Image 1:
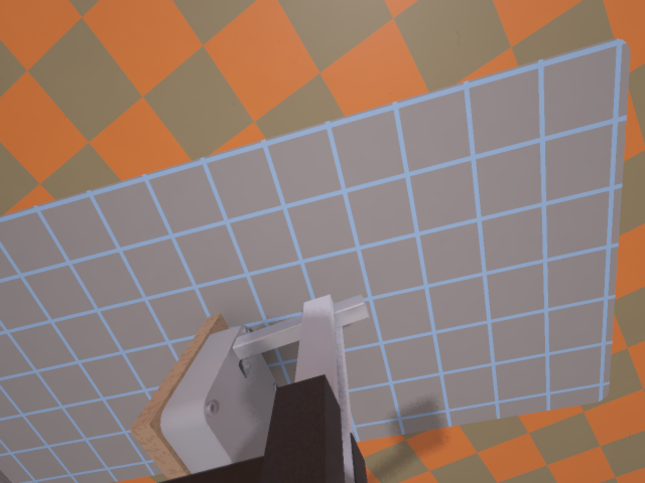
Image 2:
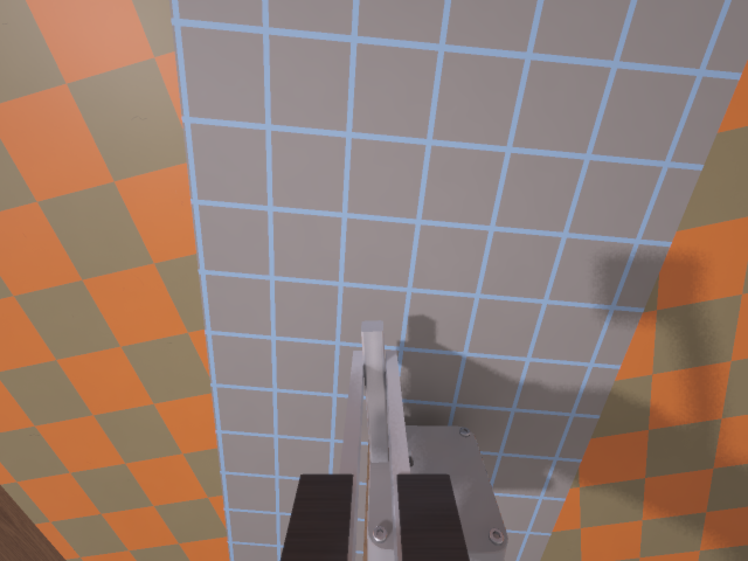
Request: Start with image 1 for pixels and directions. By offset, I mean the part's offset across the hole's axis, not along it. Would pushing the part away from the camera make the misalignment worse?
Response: No
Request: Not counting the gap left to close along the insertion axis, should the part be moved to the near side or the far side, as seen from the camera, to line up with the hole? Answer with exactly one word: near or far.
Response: far
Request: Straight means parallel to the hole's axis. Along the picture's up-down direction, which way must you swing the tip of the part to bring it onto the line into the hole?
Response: Upward
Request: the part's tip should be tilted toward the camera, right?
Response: yes
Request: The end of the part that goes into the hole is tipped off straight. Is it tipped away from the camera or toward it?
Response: away
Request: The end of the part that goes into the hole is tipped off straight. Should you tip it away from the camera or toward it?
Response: toward
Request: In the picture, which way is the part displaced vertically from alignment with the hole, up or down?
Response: Up
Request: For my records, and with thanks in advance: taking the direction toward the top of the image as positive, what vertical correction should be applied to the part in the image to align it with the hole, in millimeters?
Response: -9.9 mm
